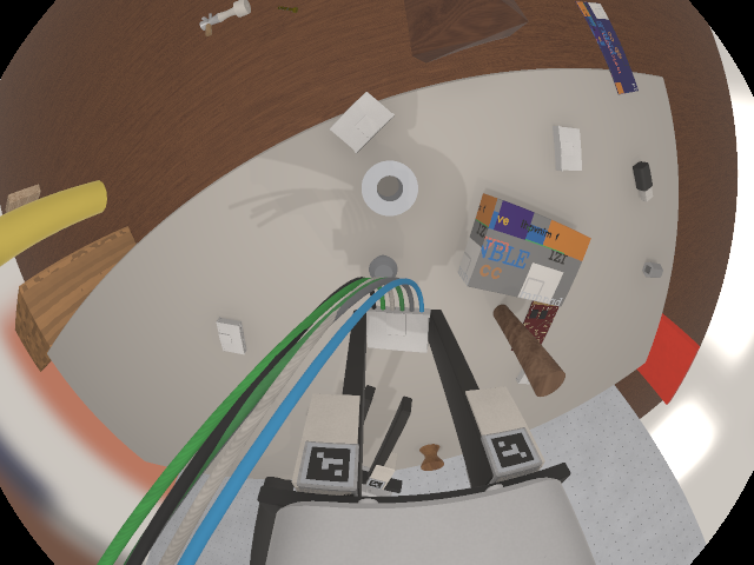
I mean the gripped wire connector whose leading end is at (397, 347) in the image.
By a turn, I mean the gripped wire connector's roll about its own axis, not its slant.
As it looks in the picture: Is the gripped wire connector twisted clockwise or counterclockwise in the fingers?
Clockwise
